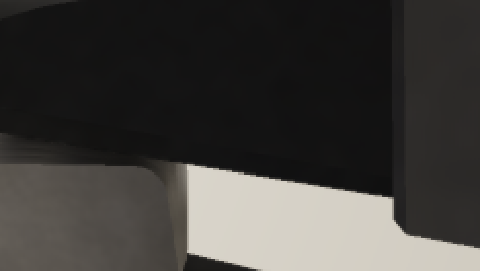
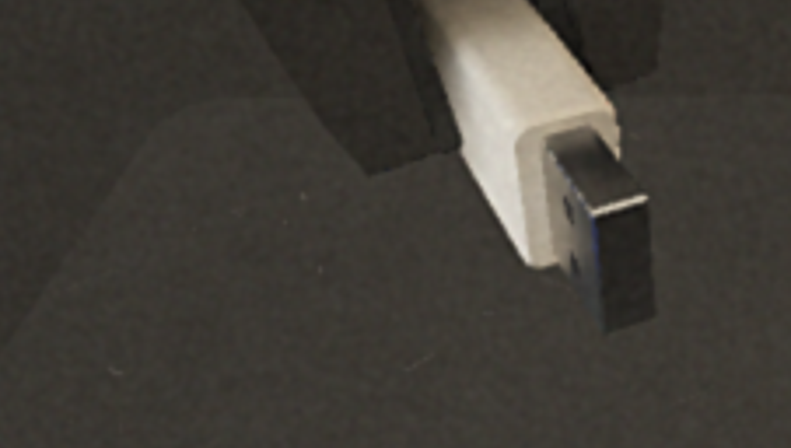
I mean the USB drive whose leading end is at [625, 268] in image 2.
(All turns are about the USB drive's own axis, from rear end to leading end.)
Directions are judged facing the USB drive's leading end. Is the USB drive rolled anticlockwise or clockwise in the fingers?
clockwise
